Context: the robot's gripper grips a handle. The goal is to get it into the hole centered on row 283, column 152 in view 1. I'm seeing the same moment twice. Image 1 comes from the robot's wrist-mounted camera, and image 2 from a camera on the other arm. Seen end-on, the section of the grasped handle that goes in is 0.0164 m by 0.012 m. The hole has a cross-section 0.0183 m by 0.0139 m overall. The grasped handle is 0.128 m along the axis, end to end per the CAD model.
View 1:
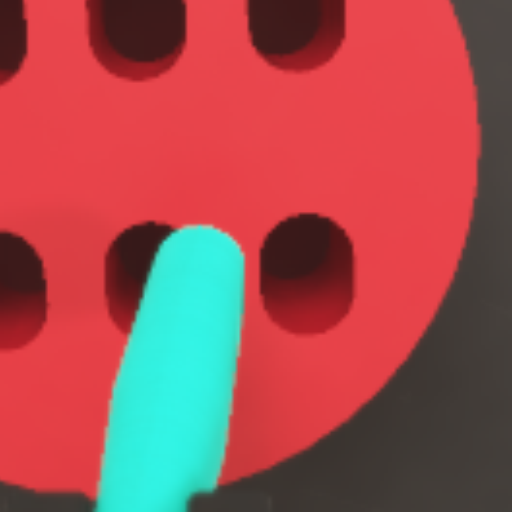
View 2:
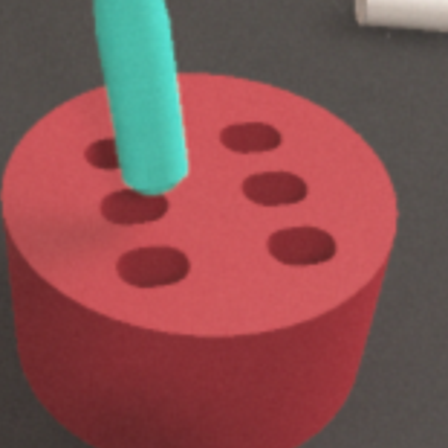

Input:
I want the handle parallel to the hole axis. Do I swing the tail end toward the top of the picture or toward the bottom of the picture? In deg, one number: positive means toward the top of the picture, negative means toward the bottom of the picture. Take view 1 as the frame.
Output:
7.8
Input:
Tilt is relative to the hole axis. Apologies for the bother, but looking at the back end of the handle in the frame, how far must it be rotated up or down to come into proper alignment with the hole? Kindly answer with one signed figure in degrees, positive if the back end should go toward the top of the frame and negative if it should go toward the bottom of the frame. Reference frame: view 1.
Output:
+7.8°
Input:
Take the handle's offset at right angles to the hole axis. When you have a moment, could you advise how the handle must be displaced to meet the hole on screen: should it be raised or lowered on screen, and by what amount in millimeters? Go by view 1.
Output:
Lowered, 4.5 mm
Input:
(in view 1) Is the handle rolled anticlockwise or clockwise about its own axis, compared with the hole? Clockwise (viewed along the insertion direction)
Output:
Clockwise
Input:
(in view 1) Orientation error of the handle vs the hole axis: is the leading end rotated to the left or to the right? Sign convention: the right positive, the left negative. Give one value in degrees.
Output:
5.3
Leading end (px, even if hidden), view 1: (202, 273)
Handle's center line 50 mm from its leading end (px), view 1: (162, 452)
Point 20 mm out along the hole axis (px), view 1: (148, 320)
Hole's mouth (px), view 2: (134, 206)
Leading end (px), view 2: (157, 185)
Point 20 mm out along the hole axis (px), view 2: (135, 144)
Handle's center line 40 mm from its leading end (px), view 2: (134, 42)
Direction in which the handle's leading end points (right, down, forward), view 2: [0.16, 0.71, 0.68]
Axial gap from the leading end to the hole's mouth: 12.4 mm
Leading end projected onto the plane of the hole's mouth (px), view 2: (155, 222)
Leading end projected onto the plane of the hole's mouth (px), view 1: (201, 253)
